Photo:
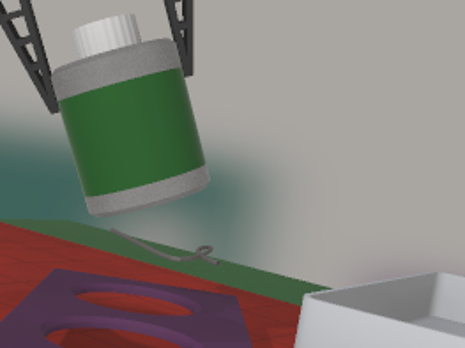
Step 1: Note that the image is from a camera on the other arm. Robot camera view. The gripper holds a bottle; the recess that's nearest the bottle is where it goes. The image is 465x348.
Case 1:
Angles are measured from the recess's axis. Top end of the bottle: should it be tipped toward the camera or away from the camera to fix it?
away
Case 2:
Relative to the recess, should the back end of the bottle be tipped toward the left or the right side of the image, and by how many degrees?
Toward the right side, 23 degrees
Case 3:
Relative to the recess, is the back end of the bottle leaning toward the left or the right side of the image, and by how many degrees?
Toward the left side, 23 degrees
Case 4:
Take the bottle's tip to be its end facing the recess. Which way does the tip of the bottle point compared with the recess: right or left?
Right
